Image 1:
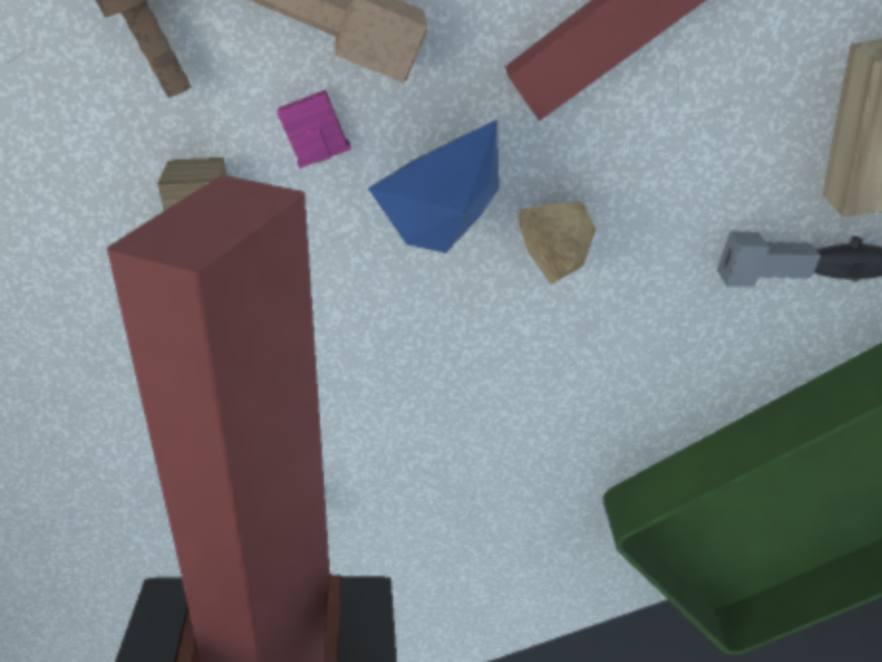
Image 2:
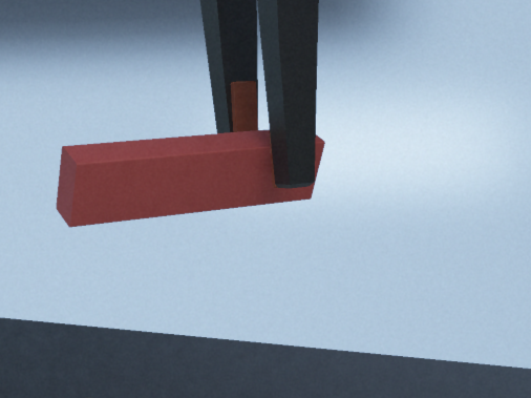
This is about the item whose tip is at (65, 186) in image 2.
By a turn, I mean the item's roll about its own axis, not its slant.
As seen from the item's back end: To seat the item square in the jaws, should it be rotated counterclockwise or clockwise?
Clockwise
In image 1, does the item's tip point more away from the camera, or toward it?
Toward
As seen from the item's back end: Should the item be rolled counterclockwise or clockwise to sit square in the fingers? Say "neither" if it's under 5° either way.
Clockwise
